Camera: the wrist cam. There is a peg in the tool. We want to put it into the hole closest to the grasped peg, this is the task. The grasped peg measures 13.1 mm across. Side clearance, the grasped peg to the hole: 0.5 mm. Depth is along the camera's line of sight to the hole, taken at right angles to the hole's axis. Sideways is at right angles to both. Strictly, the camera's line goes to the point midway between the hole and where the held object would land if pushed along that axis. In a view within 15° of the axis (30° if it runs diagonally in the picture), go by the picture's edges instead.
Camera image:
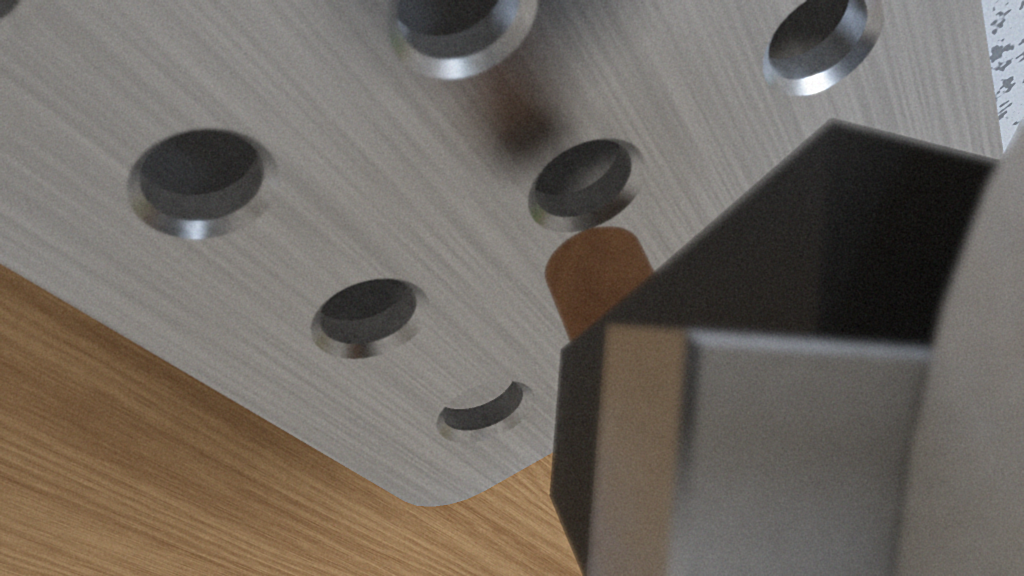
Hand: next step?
Tilt the peg's rear end 2° right and 3° farther from the camera, pivoting on its tip. Move the peg 4 mm right. Then guide it straight in.
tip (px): (591, 258)
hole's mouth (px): (587, 187)
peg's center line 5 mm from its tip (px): (603, 286)
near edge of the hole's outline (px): (572, 155)
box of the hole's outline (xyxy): [538, 147, 636, 224]
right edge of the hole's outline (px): (634, 162)
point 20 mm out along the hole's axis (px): (644, 295)
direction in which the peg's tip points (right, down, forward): [-0.27, -0.72, 0.64]
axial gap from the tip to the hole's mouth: 11 mm
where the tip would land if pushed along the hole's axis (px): (561, 198)
